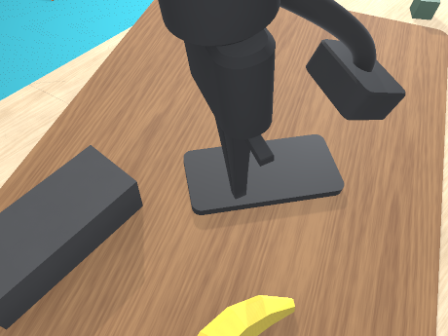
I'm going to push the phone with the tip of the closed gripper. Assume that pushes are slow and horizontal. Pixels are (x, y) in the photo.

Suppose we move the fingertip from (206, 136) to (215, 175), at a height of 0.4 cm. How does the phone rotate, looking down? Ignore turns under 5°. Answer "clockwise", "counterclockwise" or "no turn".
counterclockwise
